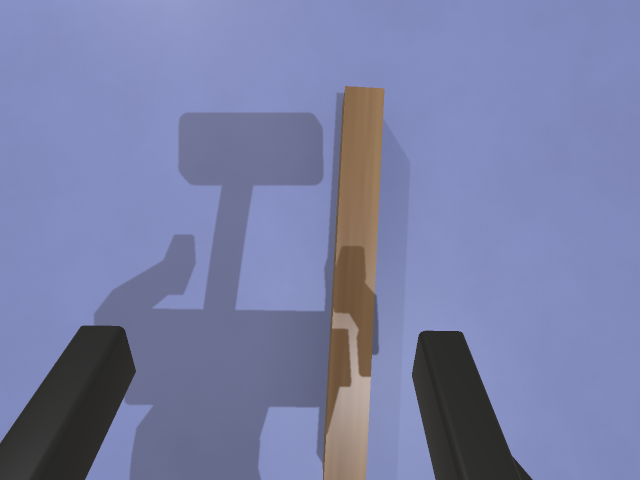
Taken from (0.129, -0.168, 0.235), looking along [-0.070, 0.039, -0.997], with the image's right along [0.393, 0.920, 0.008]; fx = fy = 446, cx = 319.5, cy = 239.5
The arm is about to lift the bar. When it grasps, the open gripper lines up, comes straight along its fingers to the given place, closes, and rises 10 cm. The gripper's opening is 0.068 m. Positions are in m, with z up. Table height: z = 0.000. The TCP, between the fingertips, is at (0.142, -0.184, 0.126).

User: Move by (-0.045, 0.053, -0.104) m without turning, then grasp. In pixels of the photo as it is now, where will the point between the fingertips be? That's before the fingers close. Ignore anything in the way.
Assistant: (359, 184)

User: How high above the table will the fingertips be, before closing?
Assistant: 0.022 m

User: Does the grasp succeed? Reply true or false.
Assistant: true

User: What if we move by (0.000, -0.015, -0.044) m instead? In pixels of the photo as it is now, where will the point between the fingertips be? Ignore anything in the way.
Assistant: (244, 347)

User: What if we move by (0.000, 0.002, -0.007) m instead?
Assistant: (284, 344)

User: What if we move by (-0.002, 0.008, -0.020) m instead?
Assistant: (303, 321)

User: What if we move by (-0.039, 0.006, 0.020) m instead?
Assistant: (217, 178)

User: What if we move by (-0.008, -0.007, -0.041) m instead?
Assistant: (256, 317)
